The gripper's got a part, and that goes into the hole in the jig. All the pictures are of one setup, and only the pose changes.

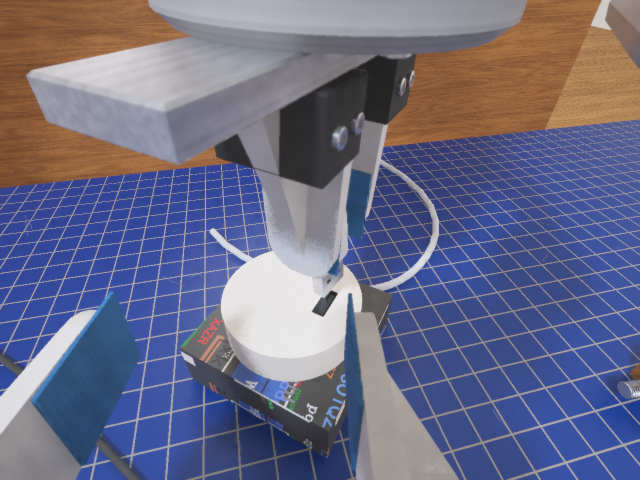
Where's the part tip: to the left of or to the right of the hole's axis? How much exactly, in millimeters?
1 mm right
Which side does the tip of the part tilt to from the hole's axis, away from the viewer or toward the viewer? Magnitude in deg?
3° away
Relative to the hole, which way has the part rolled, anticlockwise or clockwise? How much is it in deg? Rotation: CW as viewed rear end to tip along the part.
10° clockwise
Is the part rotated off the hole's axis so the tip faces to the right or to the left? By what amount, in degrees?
5° right
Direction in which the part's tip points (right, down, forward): [0.08, 0.73, 0.67]

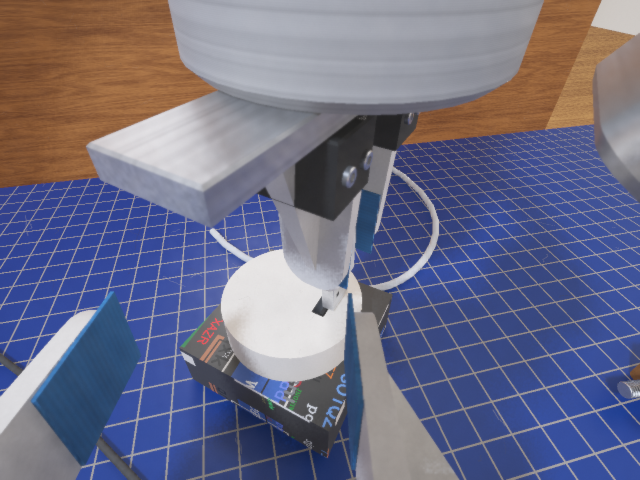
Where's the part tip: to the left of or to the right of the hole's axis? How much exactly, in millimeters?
4 mm right
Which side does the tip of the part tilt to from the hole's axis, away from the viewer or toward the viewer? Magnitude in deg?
1° toward
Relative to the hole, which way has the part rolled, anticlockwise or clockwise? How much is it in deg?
2° clockwise
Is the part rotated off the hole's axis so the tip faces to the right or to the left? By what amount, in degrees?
2° right
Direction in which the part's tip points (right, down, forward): [0.03, 0.78, 0.63]

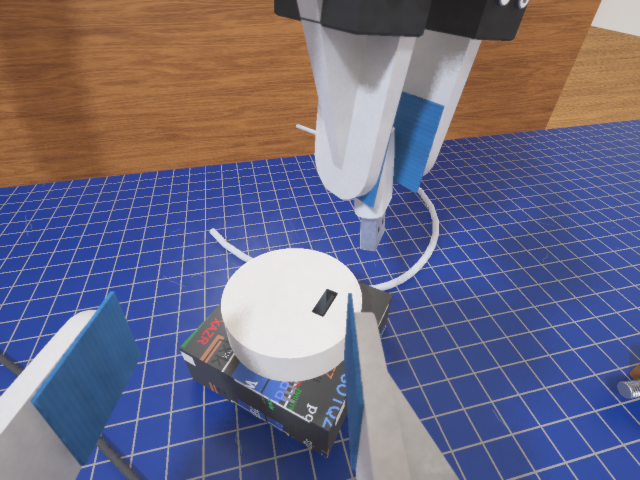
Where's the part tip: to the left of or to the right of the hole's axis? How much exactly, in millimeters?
14 mm right
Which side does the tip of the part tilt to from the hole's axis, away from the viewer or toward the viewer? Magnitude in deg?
7° toward
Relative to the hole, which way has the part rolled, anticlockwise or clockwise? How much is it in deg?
6° anticlockwise
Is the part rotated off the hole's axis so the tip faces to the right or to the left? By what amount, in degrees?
5° right
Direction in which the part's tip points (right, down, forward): [0.06, 0.84, 0.53]

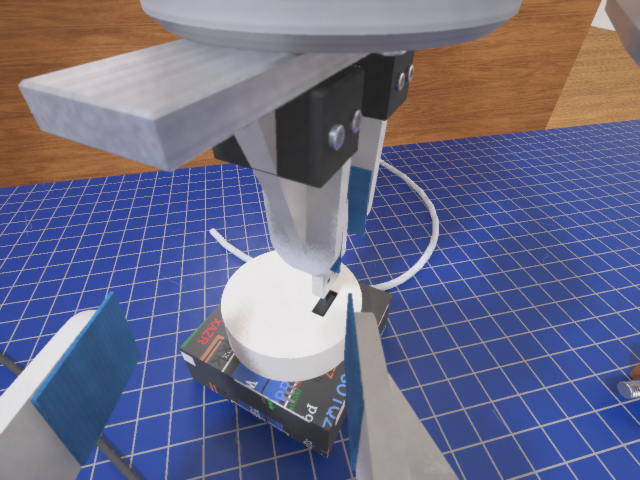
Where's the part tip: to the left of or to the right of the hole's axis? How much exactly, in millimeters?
0 mm
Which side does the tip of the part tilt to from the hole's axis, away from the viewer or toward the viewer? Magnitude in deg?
0°
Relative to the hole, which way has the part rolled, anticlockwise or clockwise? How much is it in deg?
0°
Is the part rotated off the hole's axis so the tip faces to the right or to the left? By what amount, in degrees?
0°
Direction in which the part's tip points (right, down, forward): [0.00, 0.77, 0.64]
